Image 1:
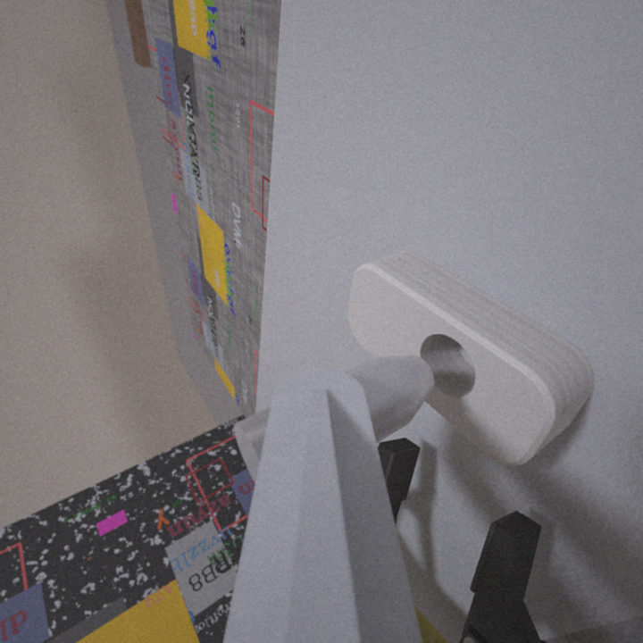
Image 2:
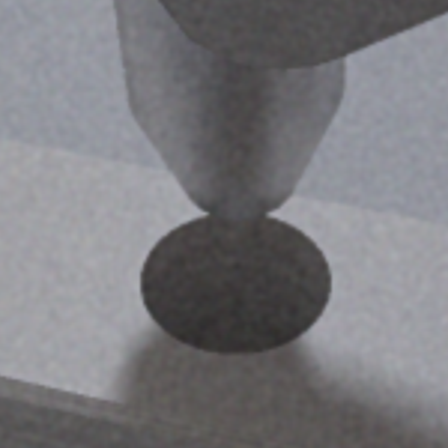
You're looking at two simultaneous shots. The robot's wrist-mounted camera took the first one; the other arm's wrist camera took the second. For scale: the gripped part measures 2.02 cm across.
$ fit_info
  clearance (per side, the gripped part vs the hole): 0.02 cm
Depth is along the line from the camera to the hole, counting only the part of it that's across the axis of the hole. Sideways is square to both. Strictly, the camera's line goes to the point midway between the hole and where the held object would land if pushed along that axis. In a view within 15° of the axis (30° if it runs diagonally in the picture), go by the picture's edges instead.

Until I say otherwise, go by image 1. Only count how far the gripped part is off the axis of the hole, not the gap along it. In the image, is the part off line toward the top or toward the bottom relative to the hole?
Toward the top

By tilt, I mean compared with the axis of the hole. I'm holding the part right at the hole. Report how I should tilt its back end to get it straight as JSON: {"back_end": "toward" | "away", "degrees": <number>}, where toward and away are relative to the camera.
{"back_end": "toward", "degrees": 4}

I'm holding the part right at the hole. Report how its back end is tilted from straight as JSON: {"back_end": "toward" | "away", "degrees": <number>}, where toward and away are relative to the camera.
{"back_end": "away", "degrees": 4}

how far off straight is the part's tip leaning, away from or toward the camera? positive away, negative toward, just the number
-4°

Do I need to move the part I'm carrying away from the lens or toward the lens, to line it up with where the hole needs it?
I need to move it away from the lens.

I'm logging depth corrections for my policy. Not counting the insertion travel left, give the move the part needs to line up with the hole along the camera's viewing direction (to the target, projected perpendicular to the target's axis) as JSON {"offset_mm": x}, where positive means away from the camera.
{"offset_mm": 2}

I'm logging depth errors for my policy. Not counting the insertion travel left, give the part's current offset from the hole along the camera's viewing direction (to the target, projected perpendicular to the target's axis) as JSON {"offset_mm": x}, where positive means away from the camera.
{"offset_mm": -2}
